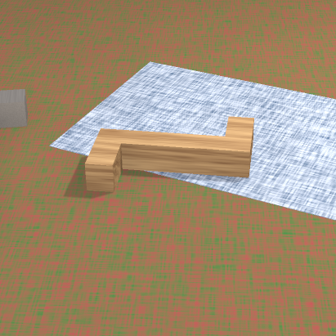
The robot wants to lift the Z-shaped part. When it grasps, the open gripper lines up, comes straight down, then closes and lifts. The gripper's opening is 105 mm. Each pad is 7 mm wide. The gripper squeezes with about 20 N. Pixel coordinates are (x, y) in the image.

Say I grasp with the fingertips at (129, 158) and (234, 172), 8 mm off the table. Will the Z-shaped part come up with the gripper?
No.
